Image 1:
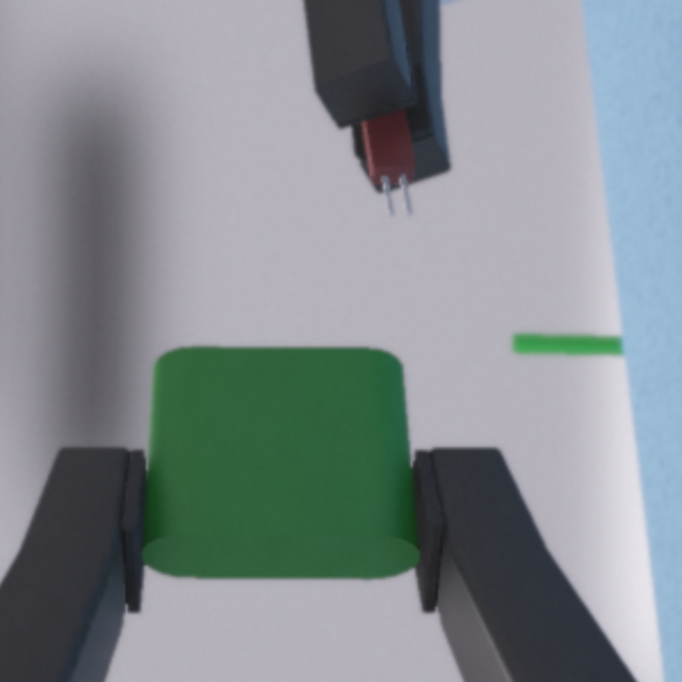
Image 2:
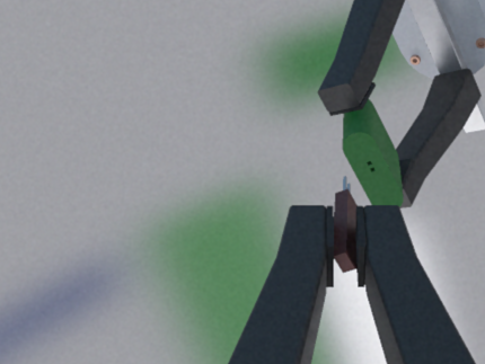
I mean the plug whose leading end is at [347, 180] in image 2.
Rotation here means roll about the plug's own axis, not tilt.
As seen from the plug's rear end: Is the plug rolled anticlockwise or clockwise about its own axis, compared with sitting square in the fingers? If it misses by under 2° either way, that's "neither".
anticlockwise
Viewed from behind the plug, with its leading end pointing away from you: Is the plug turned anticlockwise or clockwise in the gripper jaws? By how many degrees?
anticlockwise, 25°
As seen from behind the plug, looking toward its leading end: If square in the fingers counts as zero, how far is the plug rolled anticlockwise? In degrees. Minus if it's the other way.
25
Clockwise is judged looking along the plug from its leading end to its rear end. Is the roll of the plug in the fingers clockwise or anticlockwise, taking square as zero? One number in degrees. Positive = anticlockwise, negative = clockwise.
-25
